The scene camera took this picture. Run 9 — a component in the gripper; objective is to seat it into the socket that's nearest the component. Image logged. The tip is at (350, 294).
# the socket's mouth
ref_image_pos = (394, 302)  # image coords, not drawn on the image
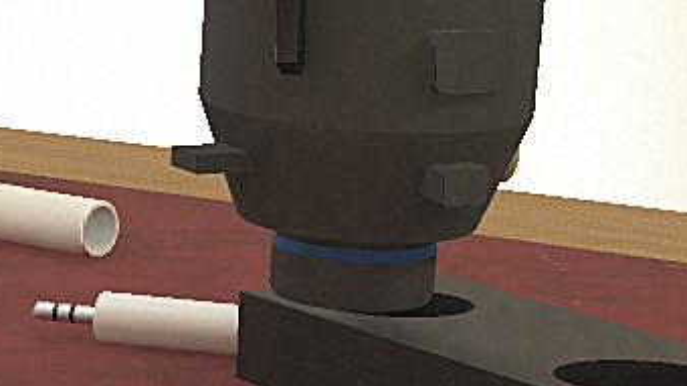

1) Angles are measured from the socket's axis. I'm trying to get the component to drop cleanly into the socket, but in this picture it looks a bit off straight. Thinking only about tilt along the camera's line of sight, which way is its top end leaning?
Toward the camera

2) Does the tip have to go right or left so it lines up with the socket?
right

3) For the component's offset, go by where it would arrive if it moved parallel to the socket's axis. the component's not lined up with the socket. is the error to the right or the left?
to the left

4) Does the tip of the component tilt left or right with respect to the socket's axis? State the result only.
left

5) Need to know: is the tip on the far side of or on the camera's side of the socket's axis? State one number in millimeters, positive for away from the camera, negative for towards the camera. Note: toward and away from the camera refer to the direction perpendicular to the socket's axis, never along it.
-20.2

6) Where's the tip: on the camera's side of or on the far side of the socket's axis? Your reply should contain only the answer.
camera's side
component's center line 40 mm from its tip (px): (368, 67)
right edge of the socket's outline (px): (474, 306)
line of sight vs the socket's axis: 80 degrees
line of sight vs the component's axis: 78 degrees
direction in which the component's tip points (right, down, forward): [-0.05, 0.96, 0.28]
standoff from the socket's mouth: 4.8 mm
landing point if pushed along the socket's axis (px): (349, 320)
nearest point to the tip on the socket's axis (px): (395, 276)
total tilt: 3 degrees
